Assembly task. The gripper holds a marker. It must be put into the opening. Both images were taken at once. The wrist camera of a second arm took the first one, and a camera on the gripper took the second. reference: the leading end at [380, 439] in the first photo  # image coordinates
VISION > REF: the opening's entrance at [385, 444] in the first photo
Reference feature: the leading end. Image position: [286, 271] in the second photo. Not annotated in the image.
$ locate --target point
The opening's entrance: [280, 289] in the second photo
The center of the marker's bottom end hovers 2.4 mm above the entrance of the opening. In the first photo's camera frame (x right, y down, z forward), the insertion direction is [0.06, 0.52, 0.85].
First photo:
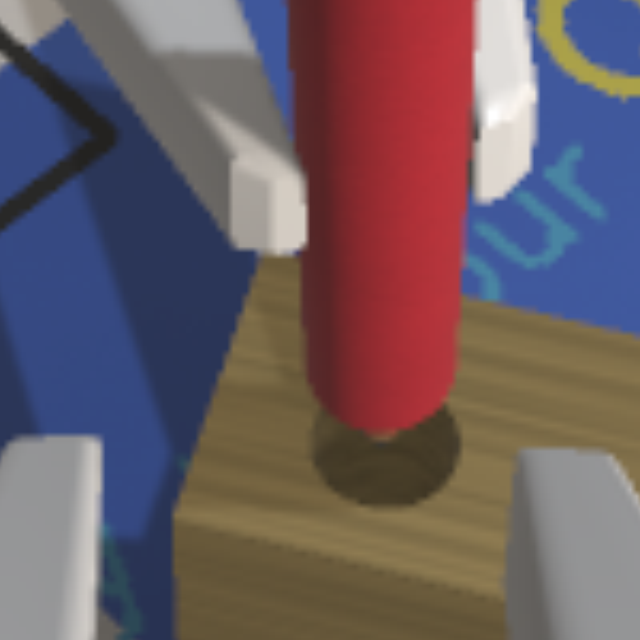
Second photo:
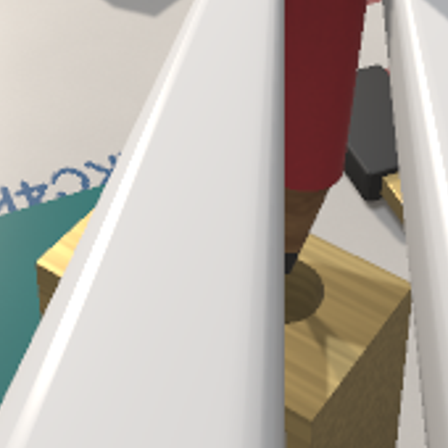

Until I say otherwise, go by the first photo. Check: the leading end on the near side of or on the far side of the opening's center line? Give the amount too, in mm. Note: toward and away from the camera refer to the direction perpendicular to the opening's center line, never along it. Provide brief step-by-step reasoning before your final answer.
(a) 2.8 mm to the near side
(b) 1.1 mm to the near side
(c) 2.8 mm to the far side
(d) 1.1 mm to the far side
The first photo: leading end at [380, 439], opening at [385, 444]
The second photo: leading end at [286, 271], opening at [280, 289]
Let g be the gap along the axis, d the offset away from the first photo's camera, and s the offset to the right in the first photo
s ≈ -0.4 mm
In the first photo it looks 0.3 mm out along the axis: 0.51 g + 0.86 d = 0.3
In the second photo it looks 2.3 mm out along the axis: 0.68 g - 0.69 d + 0.24 s = 2.3
Solving: g = 2.4 mm, d = -1.1 mm
Final answer: b

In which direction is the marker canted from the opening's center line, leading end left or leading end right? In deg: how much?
1 deg right

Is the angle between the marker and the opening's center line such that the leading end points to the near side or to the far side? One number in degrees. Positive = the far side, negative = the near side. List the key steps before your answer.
If it were straight, the marker would be seen about 31° from end-on
It's seen about 21° from end-on
Its upper end leans 31 - 21 = 10° to the near side, so its leading end points to the far side
Final answer: 10
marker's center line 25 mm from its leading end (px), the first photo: [380, 317]
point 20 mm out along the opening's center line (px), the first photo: [392, 305]
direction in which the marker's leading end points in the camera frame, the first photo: [0.10, 0.36, 0.93]
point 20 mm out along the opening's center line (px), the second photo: [284, 177]
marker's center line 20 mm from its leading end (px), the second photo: [302, 142]
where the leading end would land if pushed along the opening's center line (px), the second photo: [286, 284]
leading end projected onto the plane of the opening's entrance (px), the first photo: [379, 455]
